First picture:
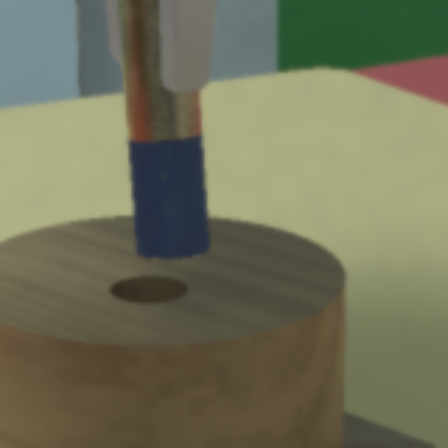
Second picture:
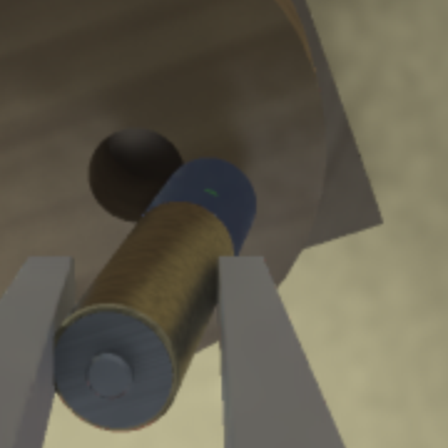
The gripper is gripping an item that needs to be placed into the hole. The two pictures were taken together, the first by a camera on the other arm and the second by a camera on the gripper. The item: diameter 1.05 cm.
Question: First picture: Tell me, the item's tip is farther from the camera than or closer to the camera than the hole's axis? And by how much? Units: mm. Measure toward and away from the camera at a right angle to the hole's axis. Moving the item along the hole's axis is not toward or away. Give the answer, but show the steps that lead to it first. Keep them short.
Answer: The first picture: tip at (173,252), hole at (148,289)
The second picture: tip at (210,201), hole at (136,175)
Let g be the gap along the axis, d the offset away from the first picture's camera, and s the offset to the right in the first picture
s ≈ 3.7 mm
In the first picture it looks 5.2 mm out along the axis: 0.94 g + 0.35 d = 5.2
In the second picture it looks 8.9 mm across the axis (right is positive): -1.0 d + 0.09 s = 8.9
Solving: g = 8.7 mm, d = -8.6 mm
=> Closer, 8.6 mm

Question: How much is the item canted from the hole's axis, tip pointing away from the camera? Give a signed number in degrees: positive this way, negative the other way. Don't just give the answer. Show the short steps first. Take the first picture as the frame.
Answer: Tip at (173,252)
30 mm back along its center line: (158,43)
If it were straight, that would be at (169,46)
The difference has a component of 5.1 px farther from the camera
At about 1.42 px/mm, that's 5.1 / 1.42 = 3.6 mm
Its rear end leans asin(3.6 / 30) = 7° that way, so its tip points closer to the camera
=> -7

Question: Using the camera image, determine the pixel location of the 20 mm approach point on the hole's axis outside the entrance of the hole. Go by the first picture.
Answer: (146,161)

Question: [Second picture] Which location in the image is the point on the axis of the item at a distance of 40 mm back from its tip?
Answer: (124,349)

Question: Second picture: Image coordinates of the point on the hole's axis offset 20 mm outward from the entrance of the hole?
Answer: (117,229)

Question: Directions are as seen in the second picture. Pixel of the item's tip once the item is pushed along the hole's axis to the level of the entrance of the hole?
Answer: (213,179)

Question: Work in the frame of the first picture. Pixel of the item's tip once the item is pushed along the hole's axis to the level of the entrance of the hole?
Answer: (174,309)

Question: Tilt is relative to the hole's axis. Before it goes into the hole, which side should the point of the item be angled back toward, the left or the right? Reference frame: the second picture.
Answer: It should be angled back toward the left.

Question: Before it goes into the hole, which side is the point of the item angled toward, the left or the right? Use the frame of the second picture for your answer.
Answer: It's angled toward the right.
